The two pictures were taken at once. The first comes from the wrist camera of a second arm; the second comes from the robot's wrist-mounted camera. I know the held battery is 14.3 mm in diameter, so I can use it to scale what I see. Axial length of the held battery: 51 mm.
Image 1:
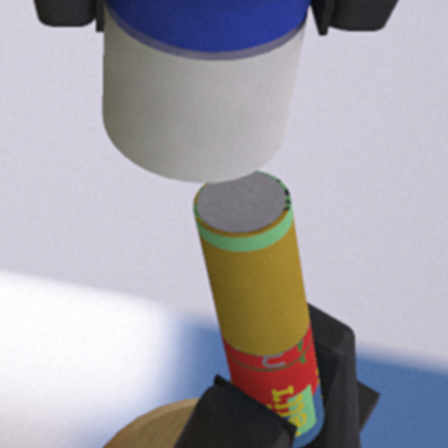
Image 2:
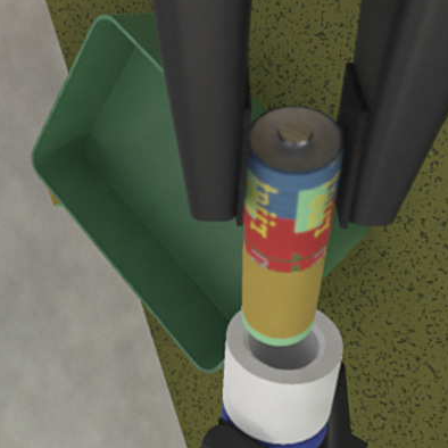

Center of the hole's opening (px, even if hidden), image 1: (193, 115)
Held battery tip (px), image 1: (240, 200)
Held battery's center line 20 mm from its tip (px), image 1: (258, 294)
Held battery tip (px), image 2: (277, 314)
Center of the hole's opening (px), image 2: (284, 339)
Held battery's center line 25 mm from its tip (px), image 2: (284, 240)
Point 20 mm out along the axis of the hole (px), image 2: (293, 271)
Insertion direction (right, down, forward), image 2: [0.03, 0.78, 0.62]
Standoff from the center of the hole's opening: 15.0 mm
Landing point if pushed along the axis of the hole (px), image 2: (271, 364)
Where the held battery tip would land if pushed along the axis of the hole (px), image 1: (252, 126)

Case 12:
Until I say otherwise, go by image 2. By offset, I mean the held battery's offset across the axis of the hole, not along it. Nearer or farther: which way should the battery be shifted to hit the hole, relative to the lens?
Farther

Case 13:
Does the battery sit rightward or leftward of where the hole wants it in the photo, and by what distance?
Leftward, 1.9 mm

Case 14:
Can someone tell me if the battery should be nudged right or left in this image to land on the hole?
It should be nudged right.

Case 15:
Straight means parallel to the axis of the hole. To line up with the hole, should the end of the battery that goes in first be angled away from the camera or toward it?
toward

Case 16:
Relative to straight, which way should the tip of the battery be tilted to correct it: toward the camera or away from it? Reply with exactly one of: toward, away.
toward

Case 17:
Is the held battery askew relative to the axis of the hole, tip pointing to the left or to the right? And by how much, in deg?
1° right

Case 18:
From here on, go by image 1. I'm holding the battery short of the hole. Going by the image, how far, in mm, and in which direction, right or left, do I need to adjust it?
8.1 mm, left
